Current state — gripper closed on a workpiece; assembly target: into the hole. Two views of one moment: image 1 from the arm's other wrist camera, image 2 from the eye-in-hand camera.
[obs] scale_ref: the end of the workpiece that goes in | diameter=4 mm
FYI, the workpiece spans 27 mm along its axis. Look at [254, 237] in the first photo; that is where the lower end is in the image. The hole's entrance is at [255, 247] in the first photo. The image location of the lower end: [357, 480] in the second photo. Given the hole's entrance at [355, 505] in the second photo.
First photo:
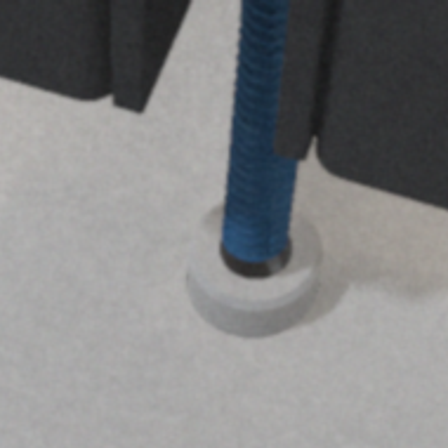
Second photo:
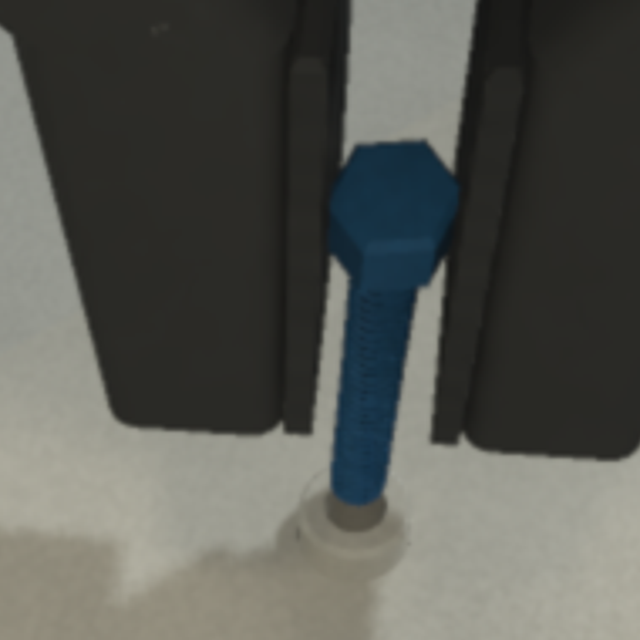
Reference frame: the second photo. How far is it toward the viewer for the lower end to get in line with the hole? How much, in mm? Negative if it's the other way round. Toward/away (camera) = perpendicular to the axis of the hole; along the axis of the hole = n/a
0.6

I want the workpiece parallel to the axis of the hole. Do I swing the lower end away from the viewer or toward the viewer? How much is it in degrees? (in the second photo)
Toward, 7 degrees

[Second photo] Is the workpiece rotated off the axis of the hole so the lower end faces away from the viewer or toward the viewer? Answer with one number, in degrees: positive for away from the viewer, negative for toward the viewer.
7

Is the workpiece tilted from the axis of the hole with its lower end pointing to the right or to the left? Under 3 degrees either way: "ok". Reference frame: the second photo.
ok

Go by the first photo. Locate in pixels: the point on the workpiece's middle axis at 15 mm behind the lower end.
[279, 17]

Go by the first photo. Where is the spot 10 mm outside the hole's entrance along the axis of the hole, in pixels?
[268, 131]

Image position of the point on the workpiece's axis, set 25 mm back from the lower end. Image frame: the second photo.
[392, 219]

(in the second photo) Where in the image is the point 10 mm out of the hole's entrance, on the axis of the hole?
[364, 404]

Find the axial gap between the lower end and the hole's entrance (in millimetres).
1.8 mm

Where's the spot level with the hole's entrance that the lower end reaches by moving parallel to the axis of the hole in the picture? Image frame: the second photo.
[356, 497]

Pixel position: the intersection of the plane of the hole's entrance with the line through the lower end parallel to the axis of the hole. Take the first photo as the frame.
[252, 256]
